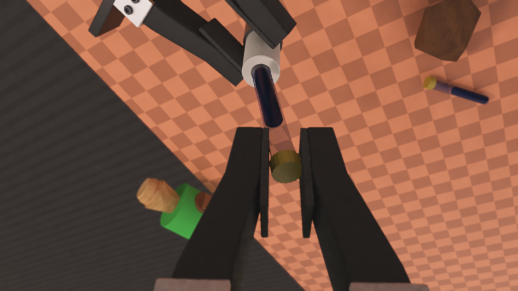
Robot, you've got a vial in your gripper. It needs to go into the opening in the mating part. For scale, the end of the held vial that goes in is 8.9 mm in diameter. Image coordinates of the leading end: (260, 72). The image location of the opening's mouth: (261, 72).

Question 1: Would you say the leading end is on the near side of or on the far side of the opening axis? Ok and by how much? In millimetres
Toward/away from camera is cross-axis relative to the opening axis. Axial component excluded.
4.2 mm to the near side

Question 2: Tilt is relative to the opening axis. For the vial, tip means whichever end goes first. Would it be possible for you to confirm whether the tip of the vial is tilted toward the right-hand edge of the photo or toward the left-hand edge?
It is tilted toward the left-hand edge.

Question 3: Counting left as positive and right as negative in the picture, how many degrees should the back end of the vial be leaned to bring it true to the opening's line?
10°

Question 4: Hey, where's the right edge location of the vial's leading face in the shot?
(269, 72)

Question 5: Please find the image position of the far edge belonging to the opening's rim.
(260, 81)

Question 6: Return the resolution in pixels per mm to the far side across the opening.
1.8

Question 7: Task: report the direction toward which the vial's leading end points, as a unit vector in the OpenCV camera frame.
[-0.14, -0.69, 0.71]

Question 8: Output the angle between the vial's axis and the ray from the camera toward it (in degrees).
33

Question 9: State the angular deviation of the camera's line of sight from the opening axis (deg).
32

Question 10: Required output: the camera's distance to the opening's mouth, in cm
17.6 cm

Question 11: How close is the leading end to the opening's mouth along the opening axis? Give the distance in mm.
6.8 mm

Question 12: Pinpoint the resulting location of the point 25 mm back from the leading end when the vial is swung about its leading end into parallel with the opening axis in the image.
(259, 105)

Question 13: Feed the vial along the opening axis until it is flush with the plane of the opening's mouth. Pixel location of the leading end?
(261, 65)
